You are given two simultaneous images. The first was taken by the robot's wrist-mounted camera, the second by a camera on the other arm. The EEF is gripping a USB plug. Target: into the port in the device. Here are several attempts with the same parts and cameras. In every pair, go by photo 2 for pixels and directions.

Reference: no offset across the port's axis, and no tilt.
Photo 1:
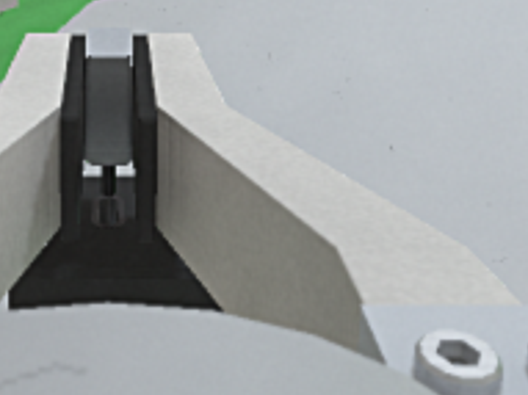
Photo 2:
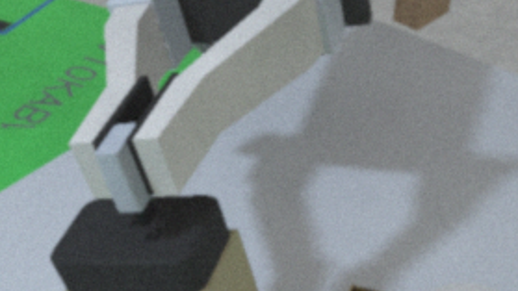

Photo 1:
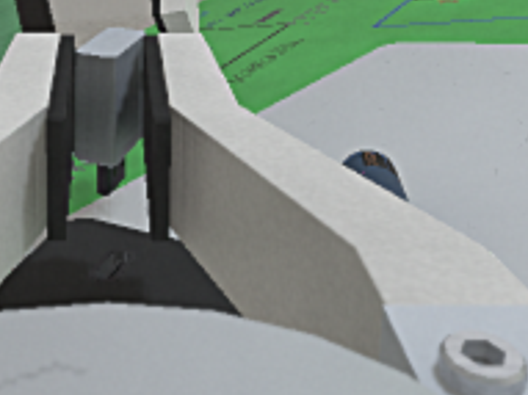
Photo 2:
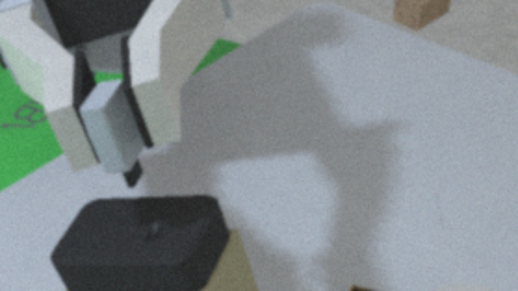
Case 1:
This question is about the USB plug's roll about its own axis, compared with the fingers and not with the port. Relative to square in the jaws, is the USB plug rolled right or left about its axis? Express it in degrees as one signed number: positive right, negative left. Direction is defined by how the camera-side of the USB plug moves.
-23
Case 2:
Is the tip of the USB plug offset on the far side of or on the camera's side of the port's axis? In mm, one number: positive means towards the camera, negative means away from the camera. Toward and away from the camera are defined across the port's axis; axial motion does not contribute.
-2.0
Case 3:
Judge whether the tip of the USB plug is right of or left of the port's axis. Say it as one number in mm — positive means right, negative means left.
0.7
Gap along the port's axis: 15.6 mm

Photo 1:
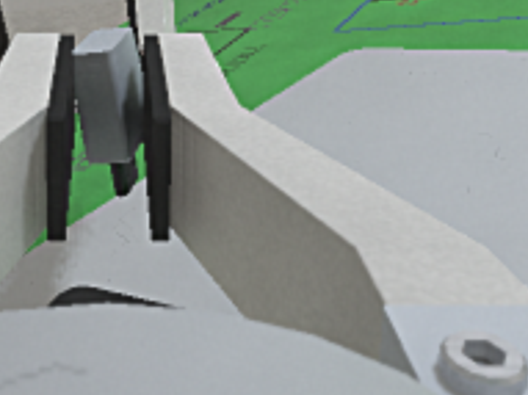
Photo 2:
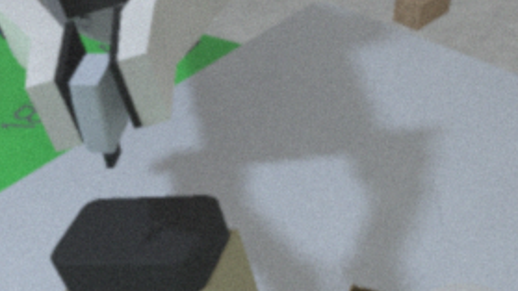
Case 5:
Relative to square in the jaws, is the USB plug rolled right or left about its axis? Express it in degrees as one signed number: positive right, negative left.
-16
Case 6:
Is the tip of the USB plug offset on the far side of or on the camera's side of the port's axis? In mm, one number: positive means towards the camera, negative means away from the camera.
3.1
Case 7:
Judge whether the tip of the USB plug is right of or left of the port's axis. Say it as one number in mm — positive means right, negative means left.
-2.6
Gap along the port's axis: 25.9 mm

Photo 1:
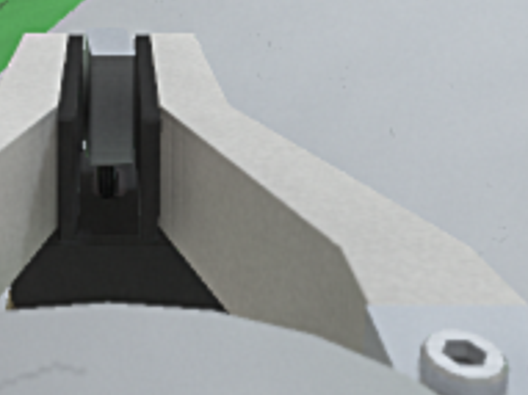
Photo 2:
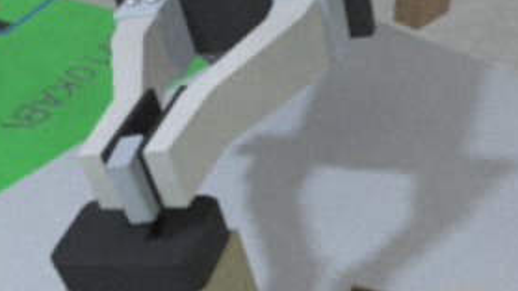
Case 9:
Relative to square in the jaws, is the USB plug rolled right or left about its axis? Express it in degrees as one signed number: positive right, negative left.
6
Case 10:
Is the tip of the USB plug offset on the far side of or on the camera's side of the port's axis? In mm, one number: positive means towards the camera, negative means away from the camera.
-0.8
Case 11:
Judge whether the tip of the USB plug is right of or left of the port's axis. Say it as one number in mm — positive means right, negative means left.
1.4
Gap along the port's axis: 0.2 mm

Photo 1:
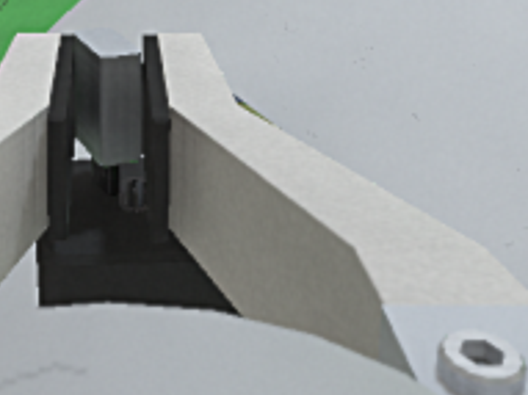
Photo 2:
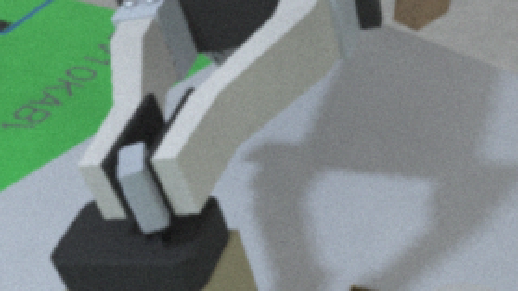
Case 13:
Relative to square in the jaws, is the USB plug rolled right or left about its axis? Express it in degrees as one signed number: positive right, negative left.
22
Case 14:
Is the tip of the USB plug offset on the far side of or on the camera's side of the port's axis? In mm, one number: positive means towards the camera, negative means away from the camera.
4.8
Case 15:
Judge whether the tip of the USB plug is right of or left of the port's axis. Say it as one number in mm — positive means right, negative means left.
2.6
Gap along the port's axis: 0.4 mm

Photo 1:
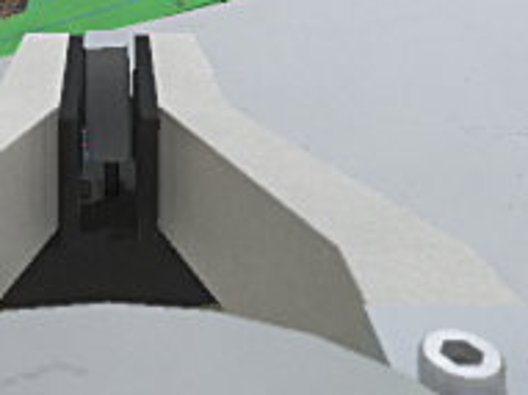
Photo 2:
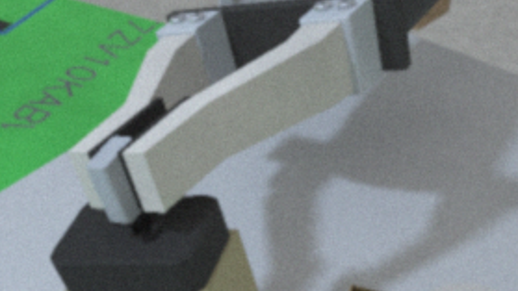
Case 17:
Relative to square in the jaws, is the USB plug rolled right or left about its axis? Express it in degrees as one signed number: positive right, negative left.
0
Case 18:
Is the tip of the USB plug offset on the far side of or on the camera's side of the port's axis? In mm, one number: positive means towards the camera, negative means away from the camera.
-3.9
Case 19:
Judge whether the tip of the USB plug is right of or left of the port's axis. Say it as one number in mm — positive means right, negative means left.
-2.5
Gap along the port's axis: 0.3 mm
